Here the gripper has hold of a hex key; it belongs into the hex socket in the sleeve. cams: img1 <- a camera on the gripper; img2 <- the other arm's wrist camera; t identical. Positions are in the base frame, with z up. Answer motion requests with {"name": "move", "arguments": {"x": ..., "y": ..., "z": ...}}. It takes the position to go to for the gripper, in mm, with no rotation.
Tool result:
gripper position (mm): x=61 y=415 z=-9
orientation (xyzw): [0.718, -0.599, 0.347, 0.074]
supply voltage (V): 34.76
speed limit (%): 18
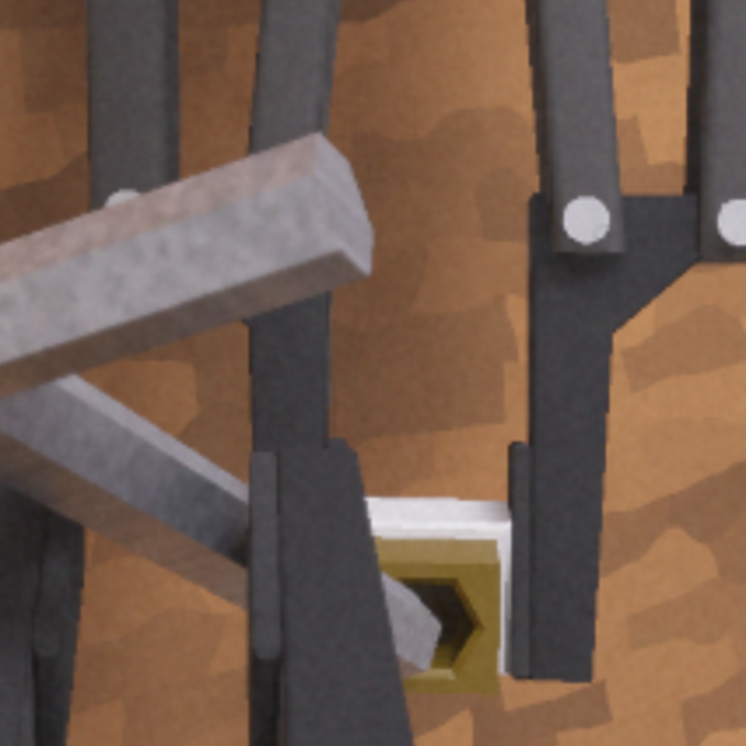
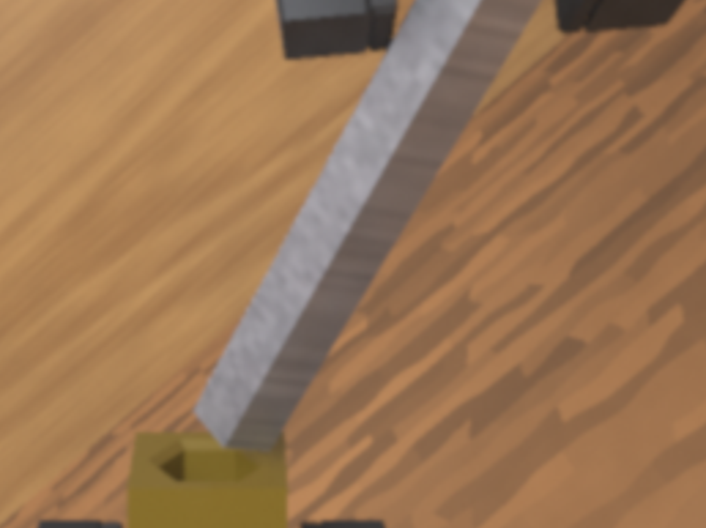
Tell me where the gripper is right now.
x=61 y=415 z=-9

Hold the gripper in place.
{"name": "move", "arguments": {"x": 61, "y": 415, "z": -9}}
